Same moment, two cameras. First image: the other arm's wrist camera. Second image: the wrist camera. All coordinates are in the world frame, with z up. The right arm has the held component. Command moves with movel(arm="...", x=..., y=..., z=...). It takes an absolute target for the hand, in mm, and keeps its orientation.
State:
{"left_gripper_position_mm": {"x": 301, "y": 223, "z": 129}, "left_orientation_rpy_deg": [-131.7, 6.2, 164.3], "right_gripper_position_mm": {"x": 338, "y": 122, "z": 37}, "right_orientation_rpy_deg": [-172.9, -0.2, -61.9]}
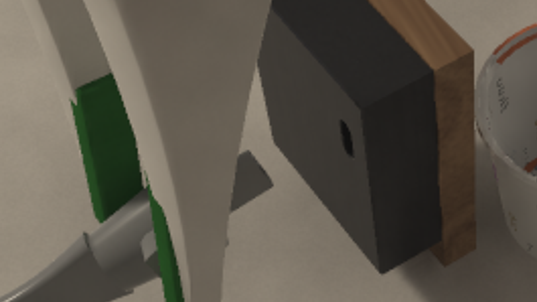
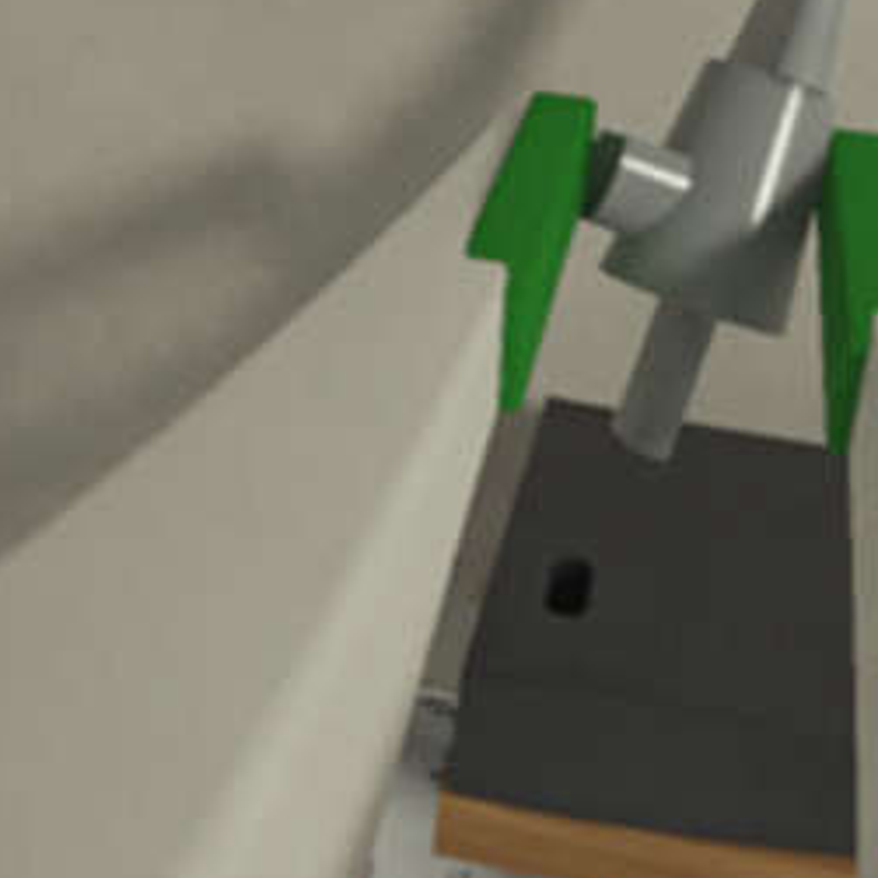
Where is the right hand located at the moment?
{"x": 338, "y": 122, "z": 37}
